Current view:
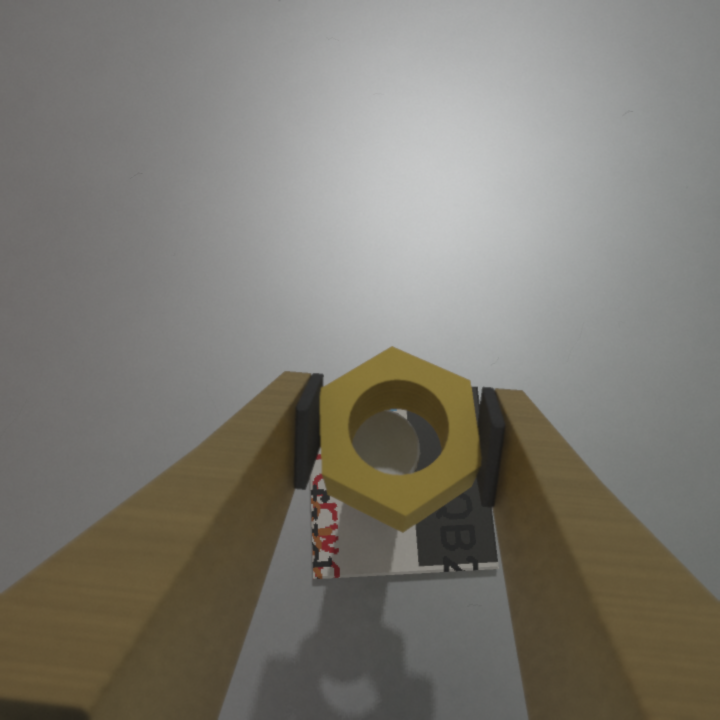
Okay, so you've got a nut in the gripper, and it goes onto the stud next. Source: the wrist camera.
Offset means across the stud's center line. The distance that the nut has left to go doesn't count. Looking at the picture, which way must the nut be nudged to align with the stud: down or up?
Up

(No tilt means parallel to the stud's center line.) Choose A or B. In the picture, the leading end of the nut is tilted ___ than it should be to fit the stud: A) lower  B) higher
A

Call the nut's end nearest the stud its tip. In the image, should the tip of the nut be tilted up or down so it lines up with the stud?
up

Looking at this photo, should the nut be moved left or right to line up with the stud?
It should be moved left.
